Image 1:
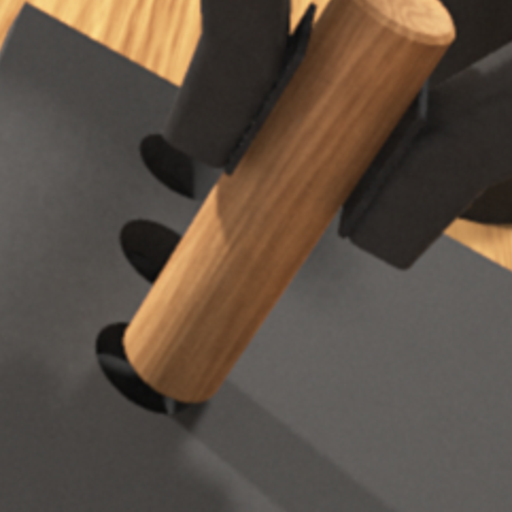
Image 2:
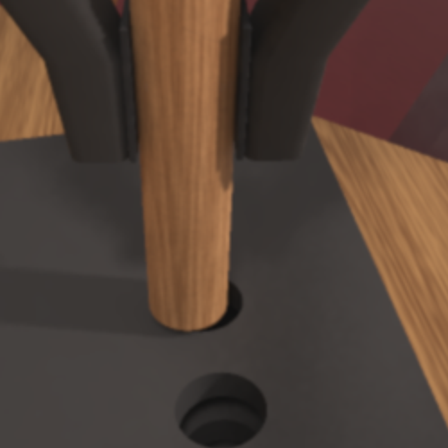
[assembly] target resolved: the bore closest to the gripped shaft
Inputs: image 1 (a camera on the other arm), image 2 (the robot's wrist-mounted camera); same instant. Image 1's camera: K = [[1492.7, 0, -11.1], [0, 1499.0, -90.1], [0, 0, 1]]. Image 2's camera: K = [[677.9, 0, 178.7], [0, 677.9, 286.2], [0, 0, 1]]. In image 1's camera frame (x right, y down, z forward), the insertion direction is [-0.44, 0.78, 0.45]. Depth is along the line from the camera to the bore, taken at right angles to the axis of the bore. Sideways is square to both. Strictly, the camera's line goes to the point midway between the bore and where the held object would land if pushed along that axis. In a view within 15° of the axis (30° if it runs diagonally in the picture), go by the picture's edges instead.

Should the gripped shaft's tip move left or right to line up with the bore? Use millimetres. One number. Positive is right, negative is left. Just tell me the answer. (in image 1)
-2.5
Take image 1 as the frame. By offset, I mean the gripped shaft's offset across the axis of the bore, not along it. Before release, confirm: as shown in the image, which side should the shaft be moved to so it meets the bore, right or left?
Left
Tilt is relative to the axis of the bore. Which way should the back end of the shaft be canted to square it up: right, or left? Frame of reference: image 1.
It should be canted right.
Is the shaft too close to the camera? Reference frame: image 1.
No.
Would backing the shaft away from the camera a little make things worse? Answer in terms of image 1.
Yes
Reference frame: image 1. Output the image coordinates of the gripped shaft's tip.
(169, 362)
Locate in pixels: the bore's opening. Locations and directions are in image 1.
(144, 367)
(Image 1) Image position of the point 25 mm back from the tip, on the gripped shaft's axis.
(249, 239)
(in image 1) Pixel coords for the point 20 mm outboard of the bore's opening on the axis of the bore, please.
(215, 272)
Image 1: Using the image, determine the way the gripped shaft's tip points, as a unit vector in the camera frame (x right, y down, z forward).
[-0.37, 0.81, 0.46]
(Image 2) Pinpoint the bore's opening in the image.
(203, 302)
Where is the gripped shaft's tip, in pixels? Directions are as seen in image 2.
(187, 305)
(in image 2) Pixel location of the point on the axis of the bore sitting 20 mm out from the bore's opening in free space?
(196, 224)
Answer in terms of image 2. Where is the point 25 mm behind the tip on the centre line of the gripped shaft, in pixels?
(186, 201)
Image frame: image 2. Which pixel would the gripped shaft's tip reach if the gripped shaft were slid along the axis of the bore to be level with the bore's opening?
(188, 310)
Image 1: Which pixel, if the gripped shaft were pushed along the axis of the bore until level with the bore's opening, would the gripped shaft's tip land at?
(164, 369)
